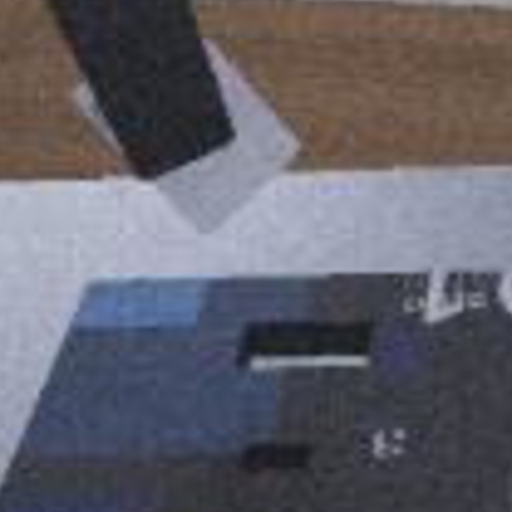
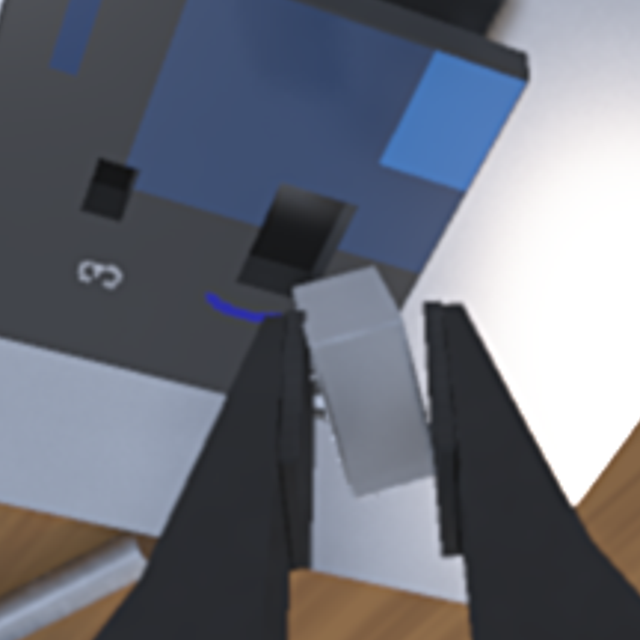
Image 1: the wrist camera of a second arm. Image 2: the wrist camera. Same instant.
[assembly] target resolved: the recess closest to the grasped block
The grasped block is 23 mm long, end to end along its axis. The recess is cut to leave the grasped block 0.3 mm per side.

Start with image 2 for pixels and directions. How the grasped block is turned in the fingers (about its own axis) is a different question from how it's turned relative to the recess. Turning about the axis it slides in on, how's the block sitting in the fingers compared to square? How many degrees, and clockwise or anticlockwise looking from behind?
10 degrees anticlockwise

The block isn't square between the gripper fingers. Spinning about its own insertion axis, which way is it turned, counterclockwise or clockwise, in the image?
counterclockwise

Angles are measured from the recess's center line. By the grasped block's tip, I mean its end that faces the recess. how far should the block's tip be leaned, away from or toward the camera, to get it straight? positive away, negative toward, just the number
-29°

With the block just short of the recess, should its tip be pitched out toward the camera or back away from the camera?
Out toward the camera

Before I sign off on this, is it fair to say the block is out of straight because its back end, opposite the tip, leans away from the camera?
No

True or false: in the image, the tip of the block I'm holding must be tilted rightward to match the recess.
True

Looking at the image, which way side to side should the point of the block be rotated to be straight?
Right

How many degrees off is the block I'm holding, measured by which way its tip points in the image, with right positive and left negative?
-6°

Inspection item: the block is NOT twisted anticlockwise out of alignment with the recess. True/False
False

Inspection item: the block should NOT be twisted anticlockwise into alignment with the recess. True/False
True

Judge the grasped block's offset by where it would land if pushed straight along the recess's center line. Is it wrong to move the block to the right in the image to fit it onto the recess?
Yes

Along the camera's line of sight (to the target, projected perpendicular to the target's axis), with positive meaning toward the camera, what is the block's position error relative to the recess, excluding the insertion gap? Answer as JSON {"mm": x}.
{"mm": 4}
